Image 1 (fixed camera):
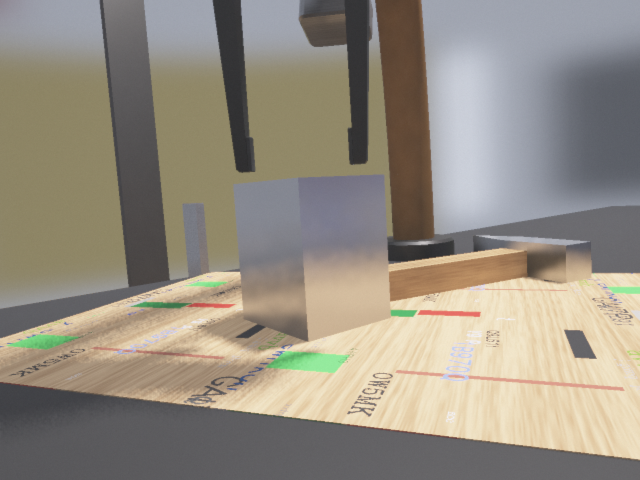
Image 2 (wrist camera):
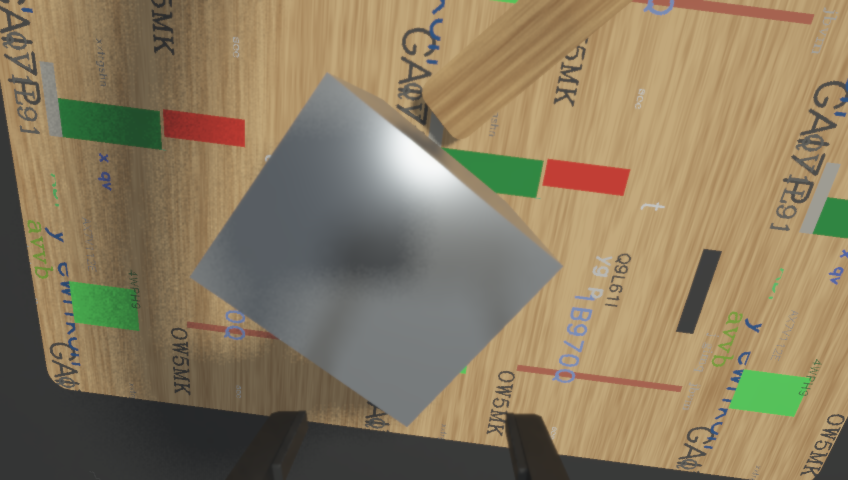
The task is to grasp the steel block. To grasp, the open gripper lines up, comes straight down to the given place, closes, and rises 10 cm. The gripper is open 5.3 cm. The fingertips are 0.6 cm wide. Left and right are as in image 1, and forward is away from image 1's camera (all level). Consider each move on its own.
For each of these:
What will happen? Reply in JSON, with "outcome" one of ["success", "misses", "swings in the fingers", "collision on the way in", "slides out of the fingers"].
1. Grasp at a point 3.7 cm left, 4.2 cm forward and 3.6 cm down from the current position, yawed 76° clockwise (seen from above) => {"outcome": "slides out of the fingers"}
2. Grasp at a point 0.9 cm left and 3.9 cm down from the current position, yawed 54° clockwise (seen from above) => {"outcome": "collision on the way in"}
